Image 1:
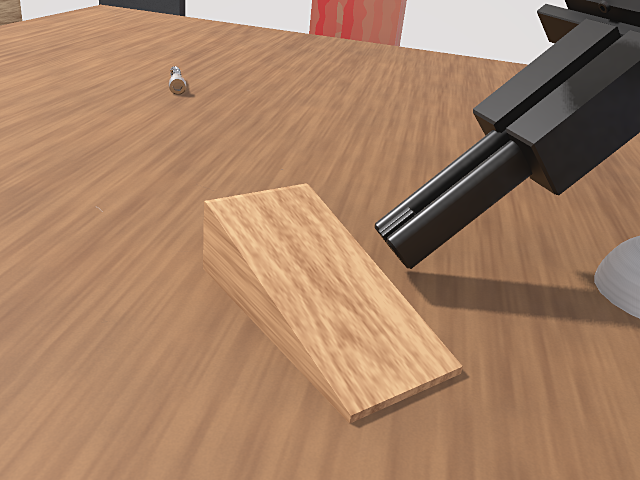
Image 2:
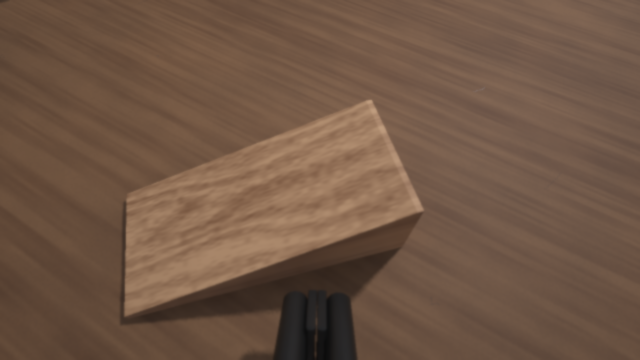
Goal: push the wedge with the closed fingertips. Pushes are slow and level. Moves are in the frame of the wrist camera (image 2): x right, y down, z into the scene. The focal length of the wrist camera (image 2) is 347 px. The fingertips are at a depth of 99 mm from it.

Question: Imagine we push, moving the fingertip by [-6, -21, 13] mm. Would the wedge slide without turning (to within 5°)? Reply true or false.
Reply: true
